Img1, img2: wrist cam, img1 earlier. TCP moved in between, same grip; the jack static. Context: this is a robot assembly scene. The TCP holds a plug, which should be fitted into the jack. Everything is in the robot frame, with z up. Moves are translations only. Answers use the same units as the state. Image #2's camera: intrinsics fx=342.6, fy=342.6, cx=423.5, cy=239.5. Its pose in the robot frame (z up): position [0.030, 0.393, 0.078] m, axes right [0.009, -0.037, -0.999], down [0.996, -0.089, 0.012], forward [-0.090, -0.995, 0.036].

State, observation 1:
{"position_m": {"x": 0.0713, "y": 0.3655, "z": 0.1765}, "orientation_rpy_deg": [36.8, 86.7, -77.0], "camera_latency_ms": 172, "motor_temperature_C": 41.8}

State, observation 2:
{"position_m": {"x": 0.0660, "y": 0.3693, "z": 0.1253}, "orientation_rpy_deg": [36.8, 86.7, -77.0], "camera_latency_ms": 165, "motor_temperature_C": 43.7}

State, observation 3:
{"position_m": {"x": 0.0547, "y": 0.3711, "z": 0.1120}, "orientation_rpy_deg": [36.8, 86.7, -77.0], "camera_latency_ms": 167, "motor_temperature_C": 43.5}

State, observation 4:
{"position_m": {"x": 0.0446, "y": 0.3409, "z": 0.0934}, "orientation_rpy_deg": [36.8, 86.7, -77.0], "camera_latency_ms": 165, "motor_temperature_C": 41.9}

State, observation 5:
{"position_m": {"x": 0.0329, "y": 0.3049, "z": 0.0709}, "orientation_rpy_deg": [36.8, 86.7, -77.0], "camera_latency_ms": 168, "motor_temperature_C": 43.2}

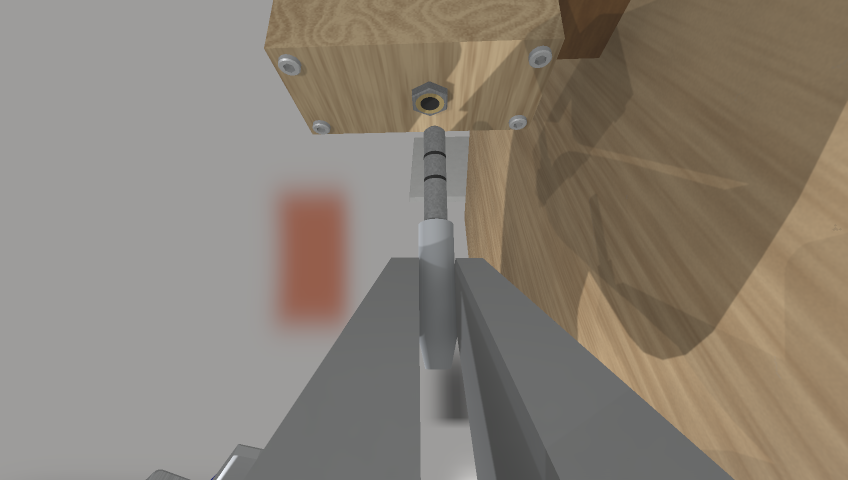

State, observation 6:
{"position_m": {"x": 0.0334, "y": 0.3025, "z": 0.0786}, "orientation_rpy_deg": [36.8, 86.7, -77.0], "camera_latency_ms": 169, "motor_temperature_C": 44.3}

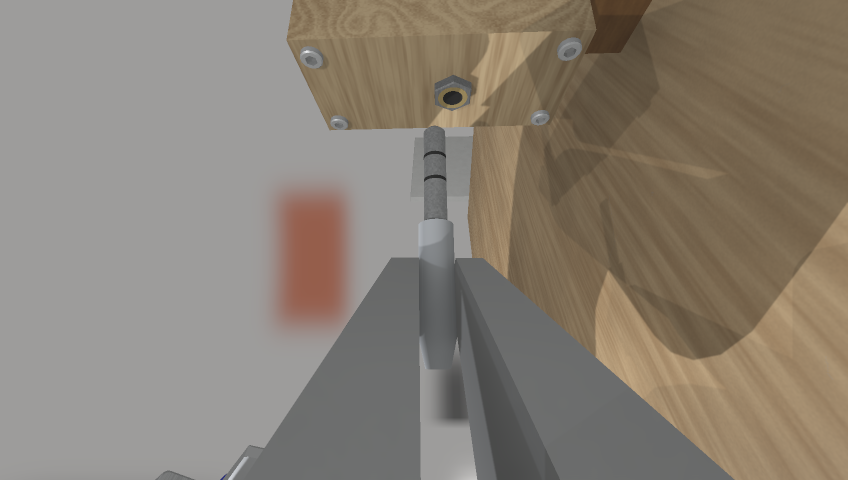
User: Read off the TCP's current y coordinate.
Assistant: 0.3025
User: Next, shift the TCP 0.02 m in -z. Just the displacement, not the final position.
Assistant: {"x": 0.0000, "y": 0.0000, "z": -0.0200}
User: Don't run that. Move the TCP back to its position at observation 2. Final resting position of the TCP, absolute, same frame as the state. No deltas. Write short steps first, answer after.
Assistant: Now at {"x": 0.0334, "y": 0.3025, "z": 0.0786}
Move by {"x": 0.0326, "y": 0.0668, "z": 0.0467}
x: 0.0334 + 0.0326 = 0.0660
y: 0.3025 + 0.0668 = 0.3693
z: 0.0786 + 0.0467 = 0.1253
So: {"x": 0.0660, "y": 0.3693, "z": 0.1253}
